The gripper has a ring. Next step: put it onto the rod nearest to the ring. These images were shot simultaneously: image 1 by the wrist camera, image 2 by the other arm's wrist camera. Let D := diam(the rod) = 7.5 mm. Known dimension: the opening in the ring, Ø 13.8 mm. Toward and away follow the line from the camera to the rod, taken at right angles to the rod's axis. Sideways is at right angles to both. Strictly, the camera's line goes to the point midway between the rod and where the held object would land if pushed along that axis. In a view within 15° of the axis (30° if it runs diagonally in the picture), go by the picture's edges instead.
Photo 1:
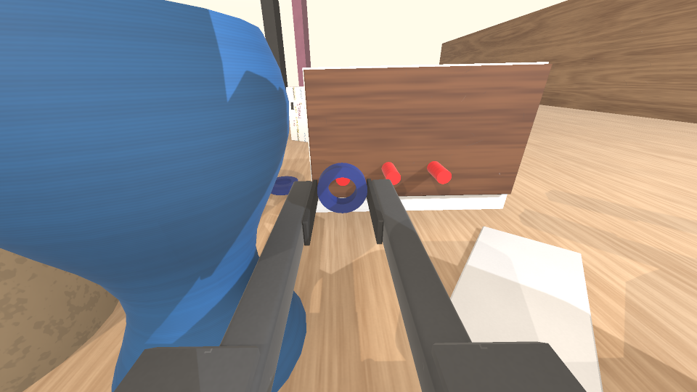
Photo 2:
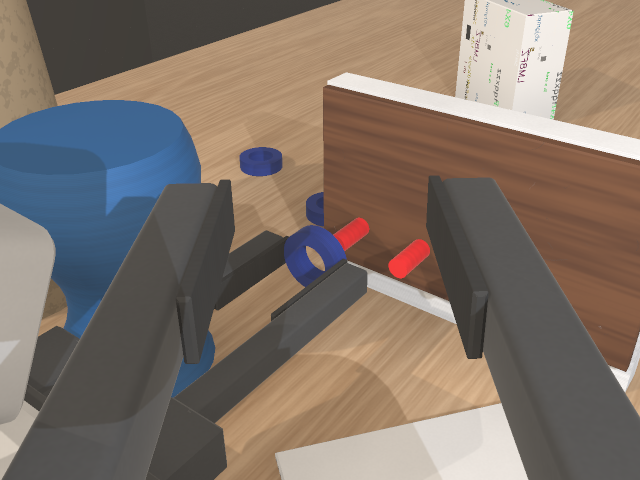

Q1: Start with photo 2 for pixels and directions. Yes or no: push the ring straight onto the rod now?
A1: Yes. It's lined up and straight, so guide it straight on.
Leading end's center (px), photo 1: (342, 185)
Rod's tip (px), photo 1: (343, 179)
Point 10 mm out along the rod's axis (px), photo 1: (343, 186)
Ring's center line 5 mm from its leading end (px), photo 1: (342, 189)
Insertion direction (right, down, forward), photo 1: [0.00, -0.45, 0.89]
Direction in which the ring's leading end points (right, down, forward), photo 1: [-0.01, -0.45, 0.89]
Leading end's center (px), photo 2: (321, 254)
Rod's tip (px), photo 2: (336, 244)
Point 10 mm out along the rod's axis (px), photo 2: (320, 256)
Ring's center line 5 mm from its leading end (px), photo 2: (312, 260)
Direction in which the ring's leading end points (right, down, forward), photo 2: [0.59, -0.43, 0.68]
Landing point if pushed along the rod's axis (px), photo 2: (335, 244)
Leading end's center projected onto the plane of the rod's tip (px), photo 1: (341, 179)
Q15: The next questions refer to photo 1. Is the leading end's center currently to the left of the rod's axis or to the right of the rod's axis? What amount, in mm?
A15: 1 mm left
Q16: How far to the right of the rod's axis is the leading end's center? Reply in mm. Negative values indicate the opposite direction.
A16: -1
